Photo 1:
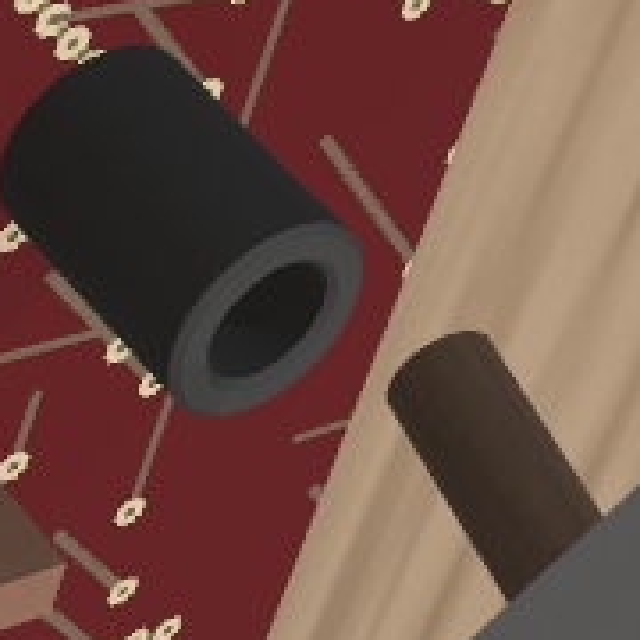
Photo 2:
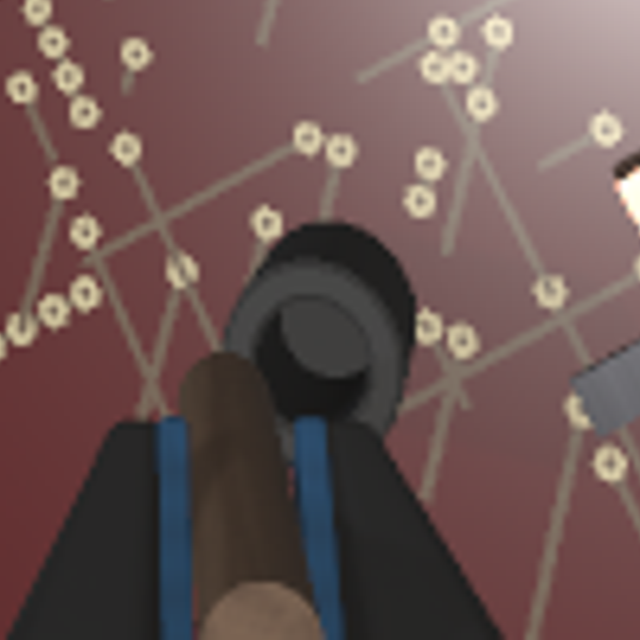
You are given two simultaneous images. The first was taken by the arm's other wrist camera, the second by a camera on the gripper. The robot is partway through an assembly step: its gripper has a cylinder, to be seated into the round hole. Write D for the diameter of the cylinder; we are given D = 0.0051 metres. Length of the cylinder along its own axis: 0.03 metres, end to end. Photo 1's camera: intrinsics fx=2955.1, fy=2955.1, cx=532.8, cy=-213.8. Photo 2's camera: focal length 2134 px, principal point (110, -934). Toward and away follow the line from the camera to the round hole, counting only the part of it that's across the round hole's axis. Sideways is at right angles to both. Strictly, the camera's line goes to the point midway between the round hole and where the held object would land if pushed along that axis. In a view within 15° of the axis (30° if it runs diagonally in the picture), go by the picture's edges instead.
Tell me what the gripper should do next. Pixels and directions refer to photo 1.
Swing the cylinder's back end 11 deg to the right, pivoting on its tip. Shift the cylinder 4 mm to the left and 1 mm further from the camera. Then guide it straight in.
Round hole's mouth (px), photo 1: (272, 325)
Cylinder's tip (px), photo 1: (439, 372)
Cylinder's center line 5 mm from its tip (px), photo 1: (496, 463)
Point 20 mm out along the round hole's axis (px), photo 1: (569, 634)
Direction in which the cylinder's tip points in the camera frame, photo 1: [-0.48, -0.63, 0.61]
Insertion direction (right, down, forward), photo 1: [-0.64, -0.52, 0.57]
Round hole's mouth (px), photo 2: (311, 365)
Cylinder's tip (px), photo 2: (224, 405)
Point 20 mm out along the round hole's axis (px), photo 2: (271, 460)
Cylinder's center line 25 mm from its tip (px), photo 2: (255, 603)
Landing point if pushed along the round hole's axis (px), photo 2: (244, 369)
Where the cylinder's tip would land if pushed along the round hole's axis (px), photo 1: (322, 254)
